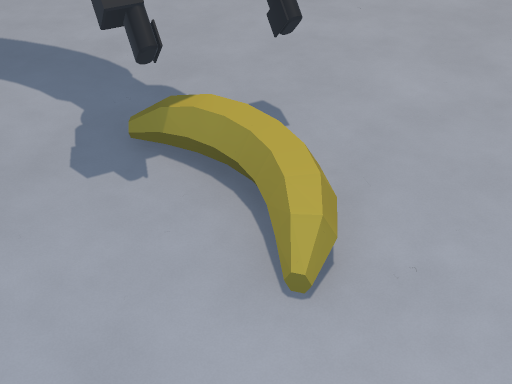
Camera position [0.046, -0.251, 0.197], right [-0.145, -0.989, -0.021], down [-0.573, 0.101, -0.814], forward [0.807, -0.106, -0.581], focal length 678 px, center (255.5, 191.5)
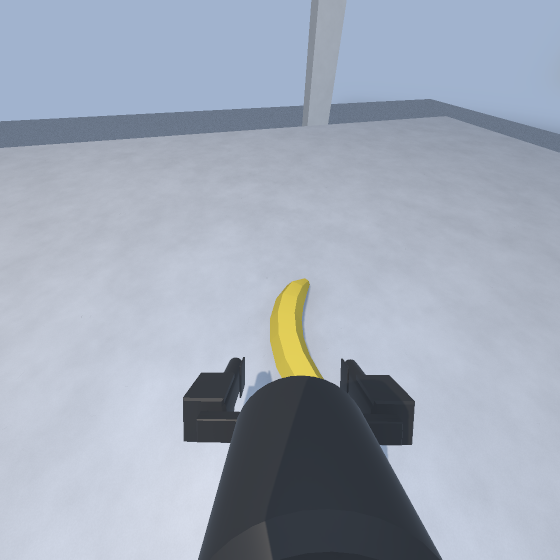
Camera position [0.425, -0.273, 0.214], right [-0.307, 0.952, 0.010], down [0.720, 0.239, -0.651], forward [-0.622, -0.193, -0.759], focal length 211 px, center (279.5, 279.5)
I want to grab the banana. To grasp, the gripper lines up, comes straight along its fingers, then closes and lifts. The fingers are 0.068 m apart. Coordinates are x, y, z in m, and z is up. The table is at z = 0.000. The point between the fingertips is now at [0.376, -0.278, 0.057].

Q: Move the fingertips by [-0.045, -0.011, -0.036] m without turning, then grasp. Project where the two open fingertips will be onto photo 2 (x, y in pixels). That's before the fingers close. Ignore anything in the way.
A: [257, 334] and [326, 335]

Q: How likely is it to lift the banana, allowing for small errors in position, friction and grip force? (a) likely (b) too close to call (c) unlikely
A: a
